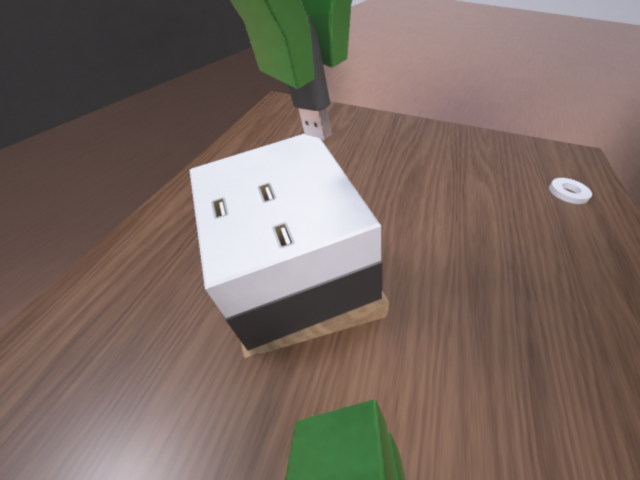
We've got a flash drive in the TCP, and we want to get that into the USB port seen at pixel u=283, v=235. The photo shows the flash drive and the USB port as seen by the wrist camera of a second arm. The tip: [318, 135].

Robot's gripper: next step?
Tilt the flash drive's tail end 3 deg to the right and 8 deg nearer to the camera, pivoting on its tip. Twist it 26 deg clockwise, as seen from its tail end. Shift the flash drive 23.3 mm to the left and 24.9 mm nearer to the camera. Then slide it straight in.
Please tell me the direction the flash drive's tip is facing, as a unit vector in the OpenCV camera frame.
[0.21, 0.74, 0.64]
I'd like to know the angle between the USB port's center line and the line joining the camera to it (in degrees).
45 deg
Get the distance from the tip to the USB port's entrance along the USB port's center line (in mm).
27.0 mm
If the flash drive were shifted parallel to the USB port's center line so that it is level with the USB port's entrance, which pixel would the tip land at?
[326, 186]
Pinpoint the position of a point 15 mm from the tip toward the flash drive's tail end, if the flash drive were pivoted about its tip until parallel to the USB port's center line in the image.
[312, 99]
